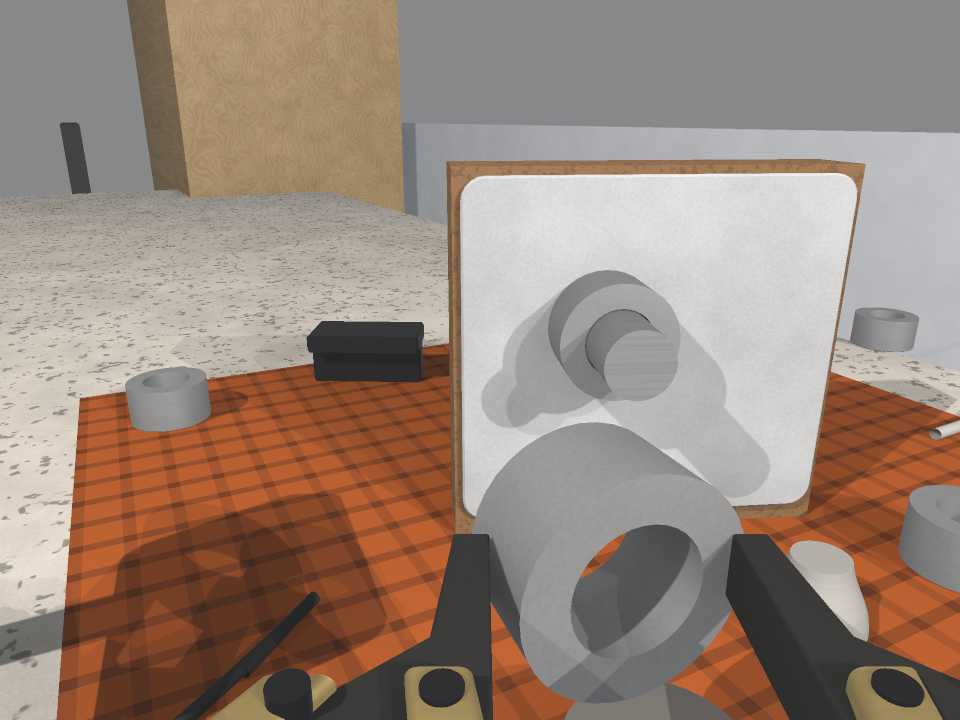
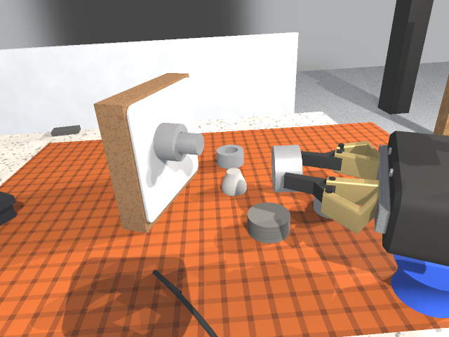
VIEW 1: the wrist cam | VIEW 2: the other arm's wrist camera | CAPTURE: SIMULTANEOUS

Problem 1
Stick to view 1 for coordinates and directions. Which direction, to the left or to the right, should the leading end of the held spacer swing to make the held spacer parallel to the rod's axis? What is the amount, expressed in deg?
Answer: Right, 14.8 degrees
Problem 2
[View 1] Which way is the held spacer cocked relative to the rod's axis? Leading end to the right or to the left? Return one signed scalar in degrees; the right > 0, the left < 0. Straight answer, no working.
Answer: -14.8
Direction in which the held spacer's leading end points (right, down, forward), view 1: [-0.34, -0.28, 0.90]
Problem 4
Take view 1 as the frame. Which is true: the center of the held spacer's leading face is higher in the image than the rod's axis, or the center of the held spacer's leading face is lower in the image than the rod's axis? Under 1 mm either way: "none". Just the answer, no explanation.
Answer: none
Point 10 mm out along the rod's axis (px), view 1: [653, 379]
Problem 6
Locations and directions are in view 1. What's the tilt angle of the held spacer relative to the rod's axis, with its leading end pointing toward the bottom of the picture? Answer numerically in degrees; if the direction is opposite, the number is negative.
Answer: 1.3
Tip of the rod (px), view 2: [200, 144]
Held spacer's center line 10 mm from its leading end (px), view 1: [605, 557]
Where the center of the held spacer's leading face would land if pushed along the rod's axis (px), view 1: [512, 370]
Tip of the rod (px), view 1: [641, 366]
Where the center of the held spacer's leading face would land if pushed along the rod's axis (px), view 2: [184, 160]
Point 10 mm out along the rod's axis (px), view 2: [210, 145]
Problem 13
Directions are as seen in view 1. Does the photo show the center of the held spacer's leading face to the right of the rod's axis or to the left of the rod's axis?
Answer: Left
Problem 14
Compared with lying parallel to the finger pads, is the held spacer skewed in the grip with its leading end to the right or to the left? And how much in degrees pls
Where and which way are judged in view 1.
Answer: Left, 20.1 degrees
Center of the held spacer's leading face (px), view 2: [273, 169]
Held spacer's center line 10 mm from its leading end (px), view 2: [286, 168]
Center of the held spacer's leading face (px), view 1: [574, 524]
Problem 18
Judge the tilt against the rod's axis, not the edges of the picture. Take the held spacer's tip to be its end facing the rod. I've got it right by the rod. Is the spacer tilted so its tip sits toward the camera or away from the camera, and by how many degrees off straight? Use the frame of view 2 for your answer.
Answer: Tip toward the camera, 12.8°
